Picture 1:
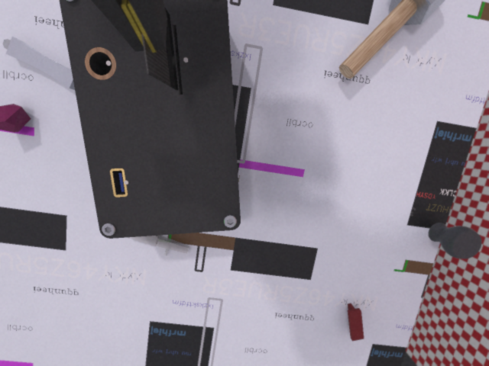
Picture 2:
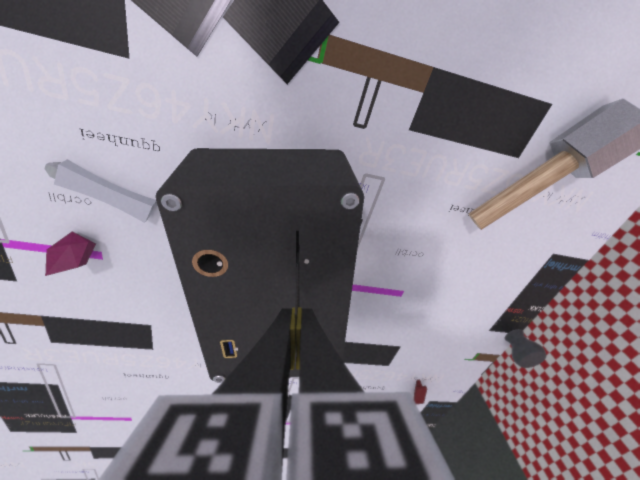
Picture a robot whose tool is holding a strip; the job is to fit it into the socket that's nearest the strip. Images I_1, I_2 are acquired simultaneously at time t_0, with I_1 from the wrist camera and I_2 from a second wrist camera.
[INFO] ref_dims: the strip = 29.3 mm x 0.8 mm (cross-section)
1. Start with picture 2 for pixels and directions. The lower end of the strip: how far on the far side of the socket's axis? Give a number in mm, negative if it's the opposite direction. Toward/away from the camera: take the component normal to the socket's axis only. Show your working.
Picture 2: leading end at [298, 274], socket at [297, 261]
Picture 1: leading end at [173, 53], socket at [177, 60]
Let g be the gap along the axis, d the offset away from picture 2's camera, and s the offset to the right in picture 2
s ≈ 0.1 mm
In picture 2 it looks 5.2 mm out along the axis: 0.62 g + 0.78 d = 5.2
In picture 1 it looks 2.9 mm out along the axis: 0.37 g - 0.81 d - 0.46 s = 2.9
Solving: g = 8.2 mm, d = 0.1 mm
Final answer: 0.1

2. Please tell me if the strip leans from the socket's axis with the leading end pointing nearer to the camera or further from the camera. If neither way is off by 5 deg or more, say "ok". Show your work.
If it were straight, the strip would be seen about 41° from end-on
It's seen about 44° from end-on
Its back end leans 44 - 41 = 3° further from the camera, so its leading end points nearer to the camera
Final answer: ok

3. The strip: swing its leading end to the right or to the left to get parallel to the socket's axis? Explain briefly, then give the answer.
Leading end at [298, 274]
30 mm back along its center line: [296, 342]
If it were straight, that would be at [301, 339]
The difference has a component of 5.7 px to the left
At about 3.26 px/mm, that's 5.7 / 3.26 = 1.7 mm
Its back end leans asin(1.7 / 30) = 3° that way, so its leading end points to the right
Final answer: Left
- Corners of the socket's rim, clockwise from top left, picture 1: [173, 25], [175, 25], [182, 94], [179, 94]
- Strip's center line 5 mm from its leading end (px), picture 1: [169, 49]
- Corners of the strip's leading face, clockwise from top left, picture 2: [297, 246], [299, 246], [299, 299], [297, 299]
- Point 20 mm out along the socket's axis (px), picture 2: [299, 296]
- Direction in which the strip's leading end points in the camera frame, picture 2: [-0.03, -0.61, 0.80]
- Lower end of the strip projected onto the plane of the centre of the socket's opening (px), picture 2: [297, 261]
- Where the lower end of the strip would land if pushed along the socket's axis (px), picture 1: [178, 60]
